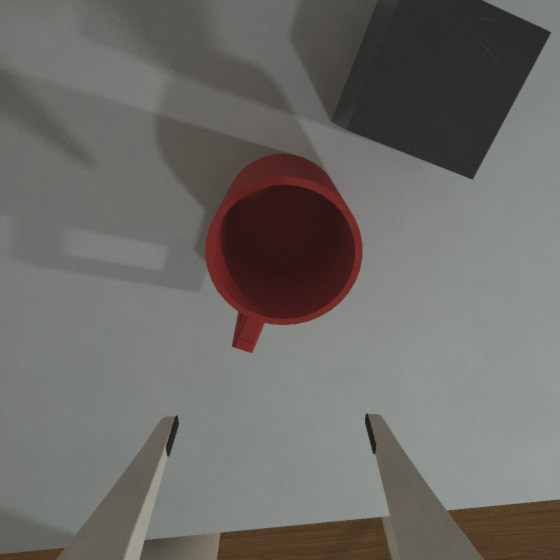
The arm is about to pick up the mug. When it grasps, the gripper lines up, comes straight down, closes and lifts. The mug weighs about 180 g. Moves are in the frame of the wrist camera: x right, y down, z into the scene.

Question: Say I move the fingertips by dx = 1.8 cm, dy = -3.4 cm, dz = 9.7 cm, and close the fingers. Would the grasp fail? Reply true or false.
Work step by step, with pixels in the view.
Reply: Open fingertips: [244, 314] and [362, 312]
Their height above the table: 3.1 cm
Way in: a finger hits the mug at [239, 347].
Answer: true

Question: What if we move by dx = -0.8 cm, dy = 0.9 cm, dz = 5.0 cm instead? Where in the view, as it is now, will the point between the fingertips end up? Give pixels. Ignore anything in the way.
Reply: [258, 404]

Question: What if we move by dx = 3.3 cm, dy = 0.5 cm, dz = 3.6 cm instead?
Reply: [342, 404]

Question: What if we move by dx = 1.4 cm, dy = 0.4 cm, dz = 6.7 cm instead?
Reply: [299, 386]

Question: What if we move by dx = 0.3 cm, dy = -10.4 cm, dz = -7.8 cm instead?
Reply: [279, 43]
